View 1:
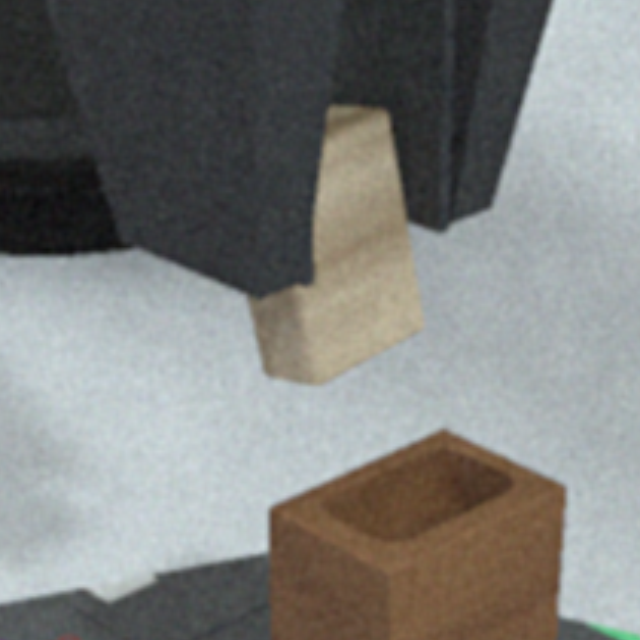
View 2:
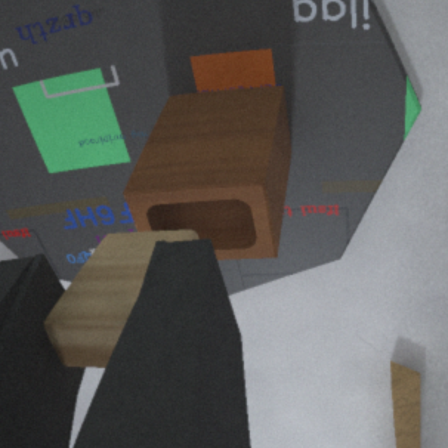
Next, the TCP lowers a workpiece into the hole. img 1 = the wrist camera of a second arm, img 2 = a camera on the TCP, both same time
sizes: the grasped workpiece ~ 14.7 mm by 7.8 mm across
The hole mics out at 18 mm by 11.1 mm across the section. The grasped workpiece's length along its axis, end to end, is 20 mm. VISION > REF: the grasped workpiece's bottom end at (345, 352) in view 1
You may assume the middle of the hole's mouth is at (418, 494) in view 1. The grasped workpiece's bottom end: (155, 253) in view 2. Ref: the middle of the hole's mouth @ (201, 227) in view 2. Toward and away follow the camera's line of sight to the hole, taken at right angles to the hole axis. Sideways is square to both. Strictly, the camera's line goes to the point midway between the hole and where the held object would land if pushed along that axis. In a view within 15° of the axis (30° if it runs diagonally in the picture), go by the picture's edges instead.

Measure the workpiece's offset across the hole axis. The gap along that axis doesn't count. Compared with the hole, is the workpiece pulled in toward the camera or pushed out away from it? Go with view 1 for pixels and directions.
Pushed out

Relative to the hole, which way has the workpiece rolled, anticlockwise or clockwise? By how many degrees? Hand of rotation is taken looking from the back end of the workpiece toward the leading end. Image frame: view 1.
Anticlockwise, 1°

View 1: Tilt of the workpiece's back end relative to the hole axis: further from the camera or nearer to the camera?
Further

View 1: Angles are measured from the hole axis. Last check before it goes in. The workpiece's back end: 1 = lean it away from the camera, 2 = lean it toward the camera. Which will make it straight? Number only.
2

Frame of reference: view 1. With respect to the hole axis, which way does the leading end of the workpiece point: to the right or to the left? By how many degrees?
Right, 11°

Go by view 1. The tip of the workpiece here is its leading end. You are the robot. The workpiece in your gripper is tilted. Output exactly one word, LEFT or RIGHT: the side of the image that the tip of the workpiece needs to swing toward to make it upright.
LEFT

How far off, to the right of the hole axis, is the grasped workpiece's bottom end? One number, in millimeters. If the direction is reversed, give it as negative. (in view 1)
-6.9
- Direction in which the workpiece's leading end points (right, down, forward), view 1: [0.19, 0.82, 0.54]
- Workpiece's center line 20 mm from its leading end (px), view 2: (99, 347)
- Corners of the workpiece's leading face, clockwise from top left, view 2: (104, 232), (197, 228), (208, 274), (119, 275)
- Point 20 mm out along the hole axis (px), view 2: (177, 319)
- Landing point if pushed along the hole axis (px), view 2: (174, 196)
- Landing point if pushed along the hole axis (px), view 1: (346, 479)
